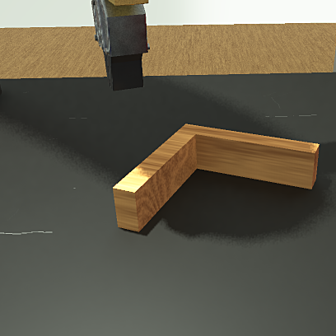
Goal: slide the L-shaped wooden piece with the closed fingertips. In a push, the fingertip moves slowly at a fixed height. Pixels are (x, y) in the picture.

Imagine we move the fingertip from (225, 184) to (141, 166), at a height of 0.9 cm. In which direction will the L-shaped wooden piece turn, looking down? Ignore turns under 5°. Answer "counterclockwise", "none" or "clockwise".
clockwise
